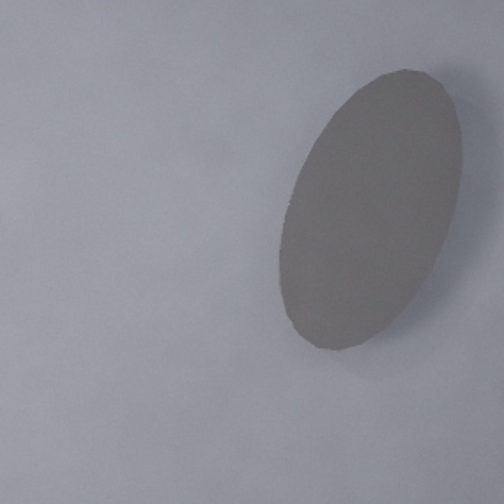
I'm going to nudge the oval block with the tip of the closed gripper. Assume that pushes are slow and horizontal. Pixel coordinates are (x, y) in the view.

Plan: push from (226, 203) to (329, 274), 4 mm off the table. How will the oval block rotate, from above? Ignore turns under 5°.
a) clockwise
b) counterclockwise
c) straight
b
